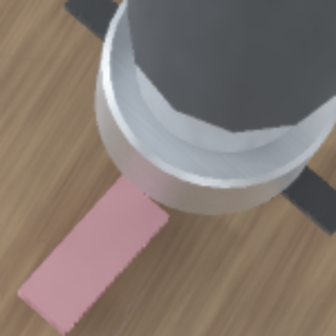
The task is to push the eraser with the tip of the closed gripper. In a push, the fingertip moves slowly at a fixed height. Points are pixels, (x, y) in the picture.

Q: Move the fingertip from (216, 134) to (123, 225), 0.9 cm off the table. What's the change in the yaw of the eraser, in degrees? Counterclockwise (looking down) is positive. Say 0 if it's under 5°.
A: 0
